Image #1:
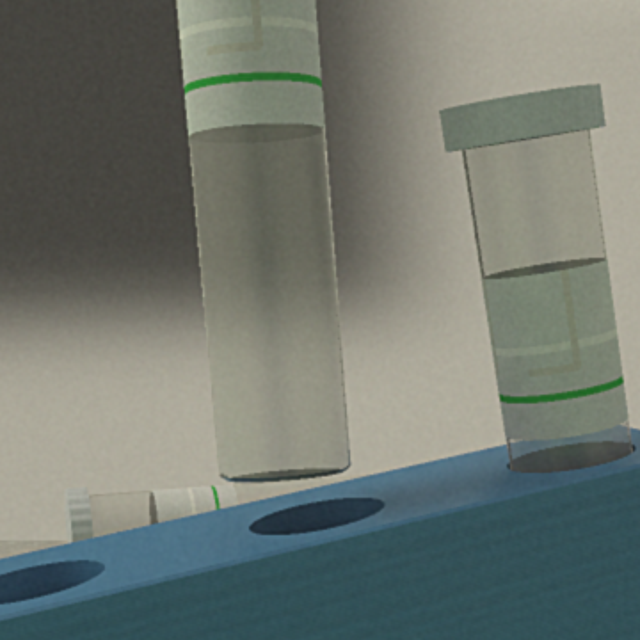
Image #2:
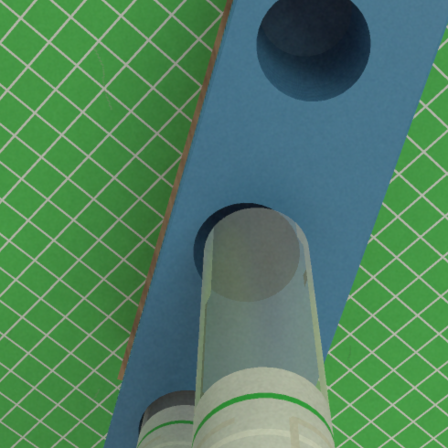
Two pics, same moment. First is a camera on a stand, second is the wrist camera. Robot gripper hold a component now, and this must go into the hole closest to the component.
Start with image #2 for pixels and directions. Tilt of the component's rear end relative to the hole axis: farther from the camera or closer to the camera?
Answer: farther
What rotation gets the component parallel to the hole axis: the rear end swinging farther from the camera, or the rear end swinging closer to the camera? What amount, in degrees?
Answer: 8° closer
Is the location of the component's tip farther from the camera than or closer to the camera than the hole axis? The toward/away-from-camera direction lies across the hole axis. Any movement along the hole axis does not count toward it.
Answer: closer
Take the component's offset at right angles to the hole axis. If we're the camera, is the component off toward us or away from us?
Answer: toward us
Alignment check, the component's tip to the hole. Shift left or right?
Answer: left
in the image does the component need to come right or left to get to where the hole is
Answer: left
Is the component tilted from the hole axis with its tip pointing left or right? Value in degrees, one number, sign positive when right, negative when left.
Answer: -2
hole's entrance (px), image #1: [317, 515]
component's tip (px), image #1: [285, 475]
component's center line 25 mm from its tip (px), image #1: [275, 346]
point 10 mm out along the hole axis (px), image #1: [307, 466]
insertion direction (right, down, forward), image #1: [0.16, 0.96, 0.22]
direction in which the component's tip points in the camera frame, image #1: [0.07, 0.99, 0.12]
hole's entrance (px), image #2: [246, 253]
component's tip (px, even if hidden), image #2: [256, 252]
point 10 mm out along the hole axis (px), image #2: [245, 268]
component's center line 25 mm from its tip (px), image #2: [258, 307]
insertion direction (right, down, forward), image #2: [0.00, -0.33, 0.94]
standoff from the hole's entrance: 9.0 mm
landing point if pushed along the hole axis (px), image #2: [257, 239]
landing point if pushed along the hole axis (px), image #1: [294, 519]
